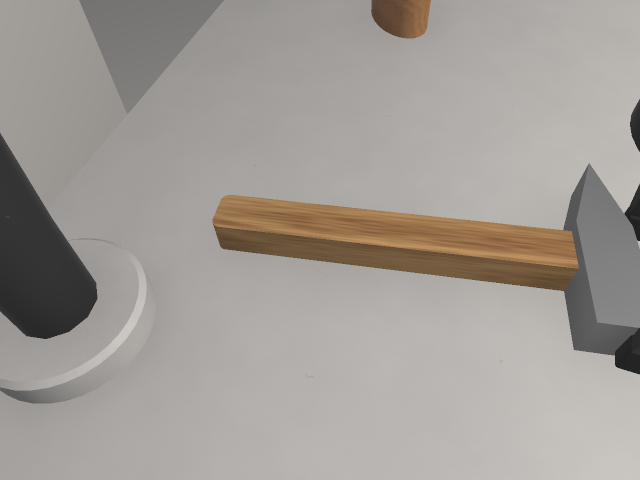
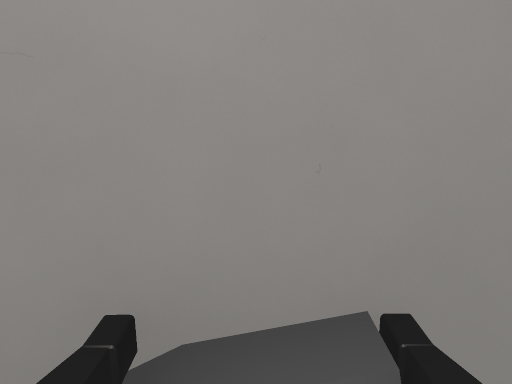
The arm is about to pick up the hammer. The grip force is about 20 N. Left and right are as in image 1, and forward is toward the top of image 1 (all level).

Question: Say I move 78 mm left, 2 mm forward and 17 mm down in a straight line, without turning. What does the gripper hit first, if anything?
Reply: The hammer
